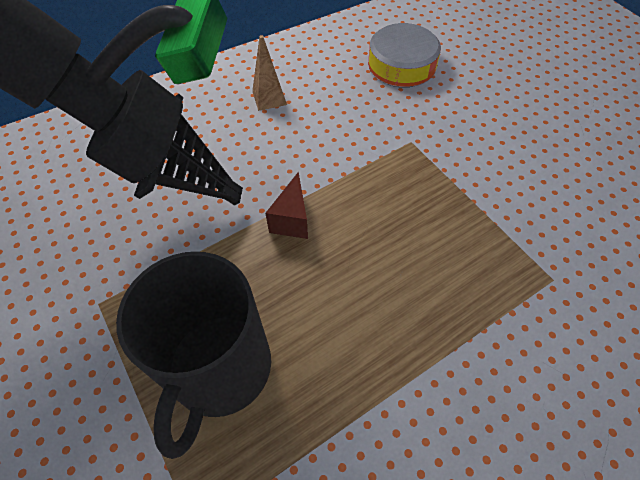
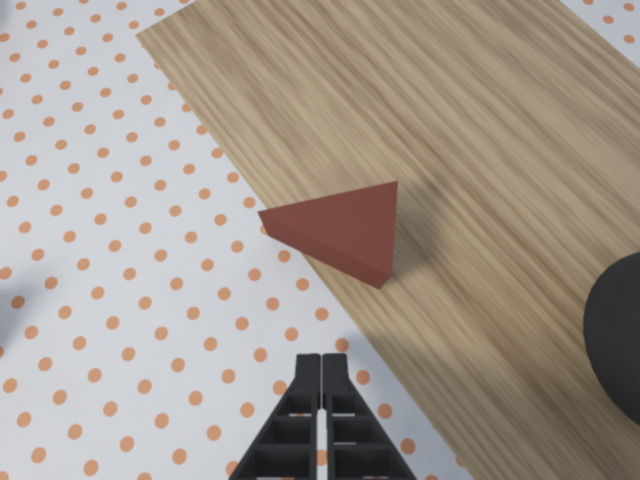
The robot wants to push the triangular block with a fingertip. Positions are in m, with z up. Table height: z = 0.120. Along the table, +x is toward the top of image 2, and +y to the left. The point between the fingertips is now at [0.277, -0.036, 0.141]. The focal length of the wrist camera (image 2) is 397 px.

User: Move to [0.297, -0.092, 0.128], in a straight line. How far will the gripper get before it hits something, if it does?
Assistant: All the way

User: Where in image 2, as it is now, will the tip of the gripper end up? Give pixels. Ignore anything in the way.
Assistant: [452, 312]

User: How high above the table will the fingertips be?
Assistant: 0.008 m
